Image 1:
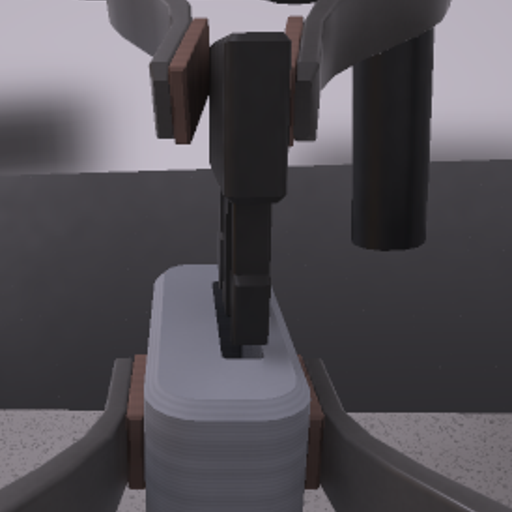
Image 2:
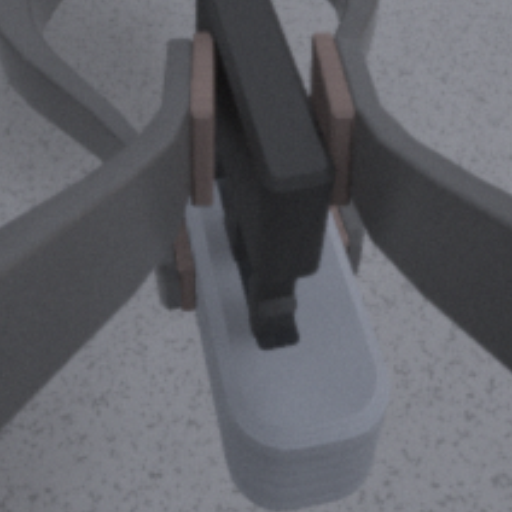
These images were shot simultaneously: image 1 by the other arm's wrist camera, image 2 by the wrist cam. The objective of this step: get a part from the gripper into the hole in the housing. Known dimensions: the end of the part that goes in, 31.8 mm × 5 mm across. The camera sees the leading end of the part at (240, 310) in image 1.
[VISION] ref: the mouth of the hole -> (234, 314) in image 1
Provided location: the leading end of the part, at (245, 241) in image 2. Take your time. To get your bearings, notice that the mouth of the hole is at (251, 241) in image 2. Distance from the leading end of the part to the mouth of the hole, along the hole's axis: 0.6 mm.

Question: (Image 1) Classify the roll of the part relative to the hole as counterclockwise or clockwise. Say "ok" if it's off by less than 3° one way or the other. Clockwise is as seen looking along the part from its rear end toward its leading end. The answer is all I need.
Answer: ok
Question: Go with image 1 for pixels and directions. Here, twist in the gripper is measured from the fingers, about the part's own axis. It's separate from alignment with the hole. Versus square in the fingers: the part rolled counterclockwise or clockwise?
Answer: Counterclockwise
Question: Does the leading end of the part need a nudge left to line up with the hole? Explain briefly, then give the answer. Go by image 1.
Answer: Leading end at (240, 310), hole at (234, 314)
Gap along the axis ≈ 0.6 mm
Pushed straight in, it lands at (240, 314)
Its miss has a component of 5.6 px right
Scale that way ≈ 6.42 px/mm
Offset = 5.6 / 6.42 = 0.9 mm
Final answer: Yes
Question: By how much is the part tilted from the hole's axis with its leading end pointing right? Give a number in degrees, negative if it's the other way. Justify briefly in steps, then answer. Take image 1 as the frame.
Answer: Leading end at (240, 310)
30 mm back along its center line: (243, 111)
If it were straight, that would be at (246, 112)
The difference has a component of 3.4 px left
At about 7.05 px/mm, that's 3.4 / 7.05 = 0.5 mm
Its rear end leans asin(0.5 / 30) = 1° that way, so its leading end points right
Final answer: 1
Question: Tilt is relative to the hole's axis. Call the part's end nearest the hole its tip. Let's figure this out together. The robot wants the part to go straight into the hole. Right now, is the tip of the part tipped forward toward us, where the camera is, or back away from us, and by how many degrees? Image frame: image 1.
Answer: Forward toward us, 2 degrees.
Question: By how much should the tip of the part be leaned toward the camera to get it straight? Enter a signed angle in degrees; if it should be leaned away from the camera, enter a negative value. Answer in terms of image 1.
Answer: -2°
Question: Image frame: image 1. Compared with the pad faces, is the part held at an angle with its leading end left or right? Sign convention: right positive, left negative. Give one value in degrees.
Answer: 1
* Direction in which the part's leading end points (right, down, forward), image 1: [0.01, 0.95, 0.31]
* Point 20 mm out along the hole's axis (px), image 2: (254, 154)
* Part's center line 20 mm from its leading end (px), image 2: (251, 157)
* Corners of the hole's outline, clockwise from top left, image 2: (209, 155), (245, 149), (301, 343), (259, 352)
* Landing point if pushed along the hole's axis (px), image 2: (245, 243)
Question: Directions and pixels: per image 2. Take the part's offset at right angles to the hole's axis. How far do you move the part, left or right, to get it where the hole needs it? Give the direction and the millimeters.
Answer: 0.8 mm right
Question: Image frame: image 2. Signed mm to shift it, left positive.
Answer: -0.8 mm
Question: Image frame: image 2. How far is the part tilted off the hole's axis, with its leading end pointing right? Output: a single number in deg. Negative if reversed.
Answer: -1
